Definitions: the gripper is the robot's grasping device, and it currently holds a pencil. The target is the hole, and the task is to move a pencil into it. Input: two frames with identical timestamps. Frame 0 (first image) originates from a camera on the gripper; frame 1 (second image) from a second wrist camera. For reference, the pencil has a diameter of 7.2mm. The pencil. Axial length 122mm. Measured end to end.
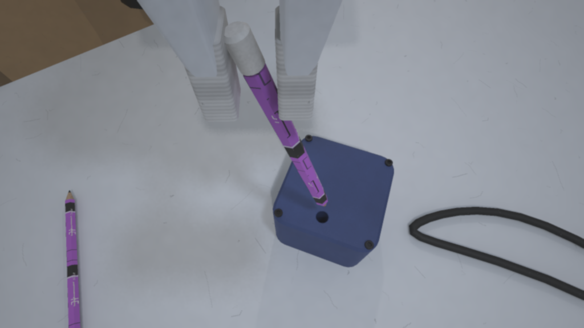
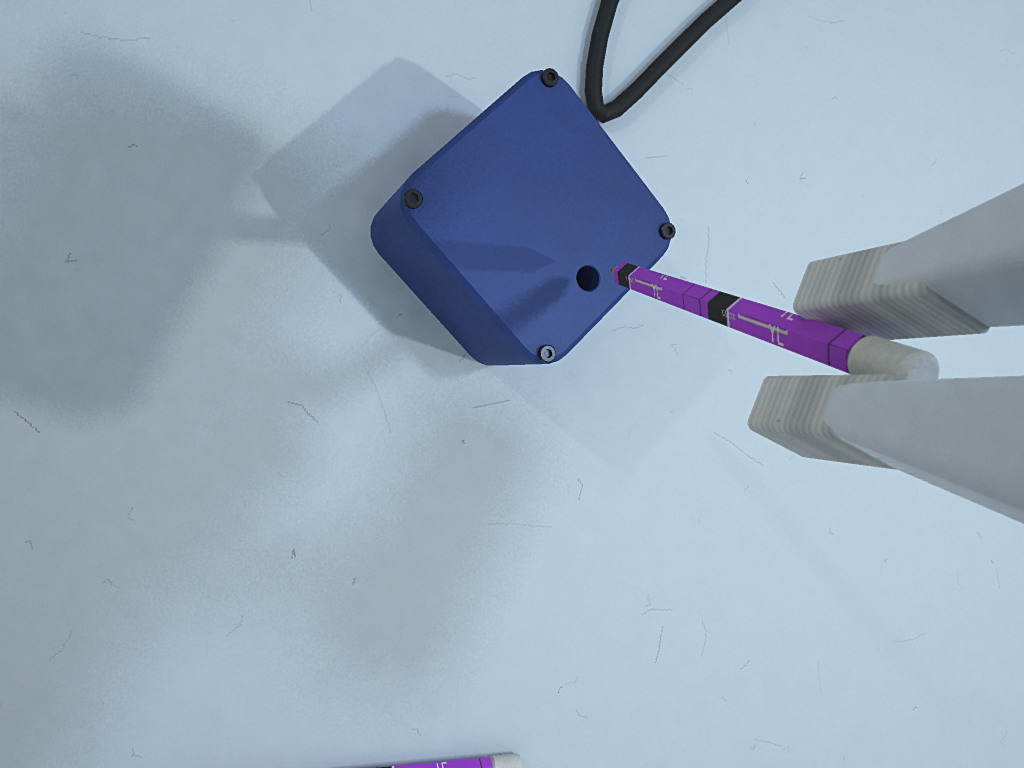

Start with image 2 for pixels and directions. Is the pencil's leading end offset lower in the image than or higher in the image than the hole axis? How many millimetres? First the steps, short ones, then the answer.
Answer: Leading end at (611, 270), hole at (588, 278)
Gap along the axis ≈ 16.9 mm
Pushed straight in, it lands at (586, 277)
Its miss has a component of 1.7 px toward the top of the picture
Scale that way ≈ 3.23 px/mm
Offset = 1.7 / 3.23 = 0.5 mm
Answer: 0.5 mm higher

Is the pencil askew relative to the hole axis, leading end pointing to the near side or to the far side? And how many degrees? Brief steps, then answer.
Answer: Leading end at (611, 270)
50 mm back along its center line: (689, 296)
If it were straight, that would be at (715, 242)
The difference has a component of 32.9 px to the near side
At about 3.73 px/mm, that's 32.9 / 3.73 = 8.8 mm
Its rear end leans asin(8.8 / 50) = 10° that way, so its leading end points to the far side
Answer: 10° to the far side

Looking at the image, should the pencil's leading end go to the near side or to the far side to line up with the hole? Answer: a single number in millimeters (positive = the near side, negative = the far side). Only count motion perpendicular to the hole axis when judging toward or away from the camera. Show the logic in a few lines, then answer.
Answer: Image 2: leading end at (611, 270), hole at (588, 278)
Image 1: leading end at (324, 206), hole at (322, 216)
Let g be the gap along the axis, d the offset away from image 2's camera, and s the offset downward in image 2
s ≈ -0.5 mm
In image 2 it looks 7.1 mm out along the axis: 0.45 g + 0.89 d = 7.1
In image 1 it looks 6.4 mm out along the axis: 0.34 g - 0.45 d - 0.82 s = 6.4
Solving: g = 16.9 mm, d = -0.6 mm
Answer: -0.6
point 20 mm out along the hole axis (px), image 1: (325, 205)
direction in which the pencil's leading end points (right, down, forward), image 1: [0.27, 0.45, 0.85]
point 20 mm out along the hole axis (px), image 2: (619, 270)
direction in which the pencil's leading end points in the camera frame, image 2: [-0.23, -0.26, 0.94]
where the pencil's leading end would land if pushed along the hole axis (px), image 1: (322, 215)
